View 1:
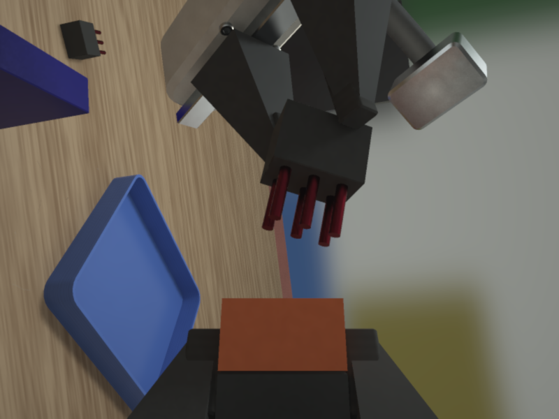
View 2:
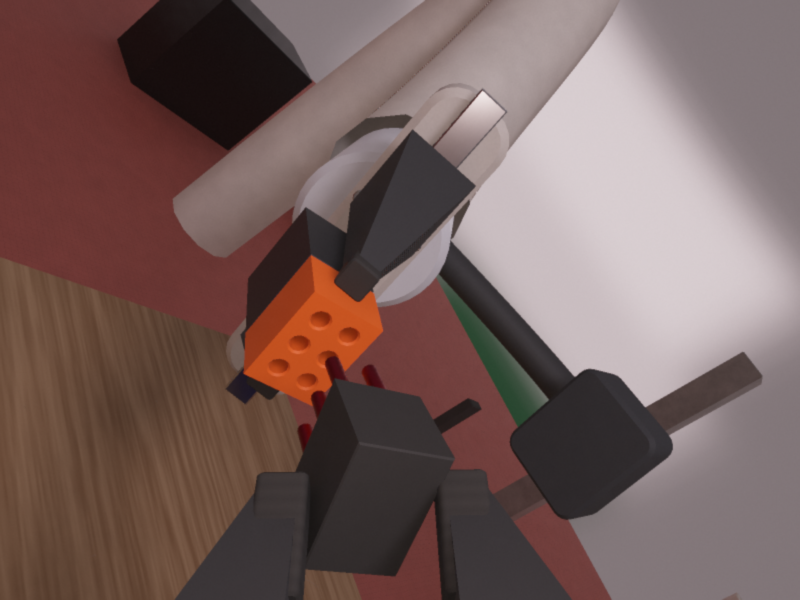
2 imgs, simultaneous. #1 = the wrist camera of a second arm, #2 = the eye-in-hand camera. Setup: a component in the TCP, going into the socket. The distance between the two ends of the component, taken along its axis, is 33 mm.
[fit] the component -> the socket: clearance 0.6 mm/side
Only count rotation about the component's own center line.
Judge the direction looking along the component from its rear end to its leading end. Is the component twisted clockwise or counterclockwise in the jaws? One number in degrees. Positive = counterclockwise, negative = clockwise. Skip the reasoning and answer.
-23
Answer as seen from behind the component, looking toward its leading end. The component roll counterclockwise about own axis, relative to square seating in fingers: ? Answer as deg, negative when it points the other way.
-23
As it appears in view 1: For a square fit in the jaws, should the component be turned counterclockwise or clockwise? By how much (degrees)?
23 degrees clockwise
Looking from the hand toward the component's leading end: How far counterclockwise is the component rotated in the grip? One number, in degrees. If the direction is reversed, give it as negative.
-23
